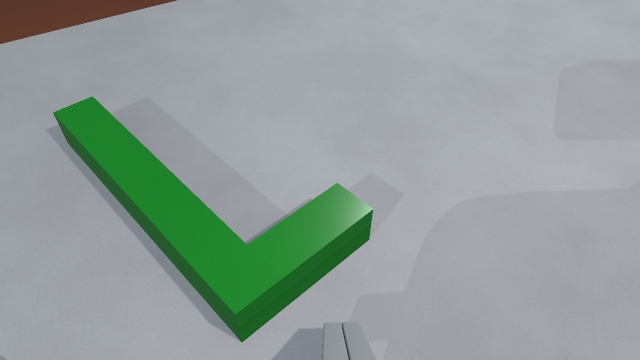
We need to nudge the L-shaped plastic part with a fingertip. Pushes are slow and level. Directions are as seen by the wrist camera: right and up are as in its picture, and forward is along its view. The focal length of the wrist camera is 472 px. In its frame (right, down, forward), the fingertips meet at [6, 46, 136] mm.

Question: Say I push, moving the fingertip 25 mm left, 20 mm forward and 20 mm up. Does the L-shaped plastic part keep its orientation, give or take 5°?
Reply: Yes
